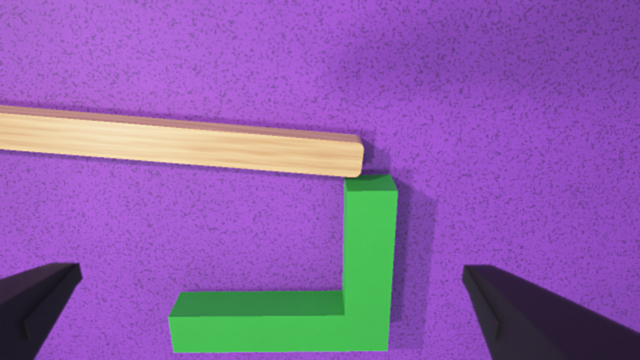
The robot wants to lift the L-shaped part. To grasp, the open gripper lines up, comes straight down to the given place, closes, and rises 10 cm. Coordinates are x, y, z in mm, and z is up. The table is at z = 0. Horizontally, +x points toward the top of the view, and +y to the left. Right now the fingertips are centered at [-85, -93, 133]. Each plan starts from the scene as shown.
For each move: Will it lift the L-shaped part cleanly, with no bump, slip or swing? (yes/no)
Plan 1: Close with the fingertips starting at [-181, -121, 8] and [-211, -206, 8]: no
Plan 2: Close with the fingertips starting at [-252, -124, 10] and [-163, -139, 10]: no
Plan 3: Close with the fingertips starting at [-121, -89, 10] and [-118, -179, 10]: yes
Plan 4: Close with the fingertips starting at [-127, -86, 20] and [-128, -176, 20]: yes
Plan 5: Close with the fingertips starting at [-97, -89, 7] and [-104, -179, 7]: no
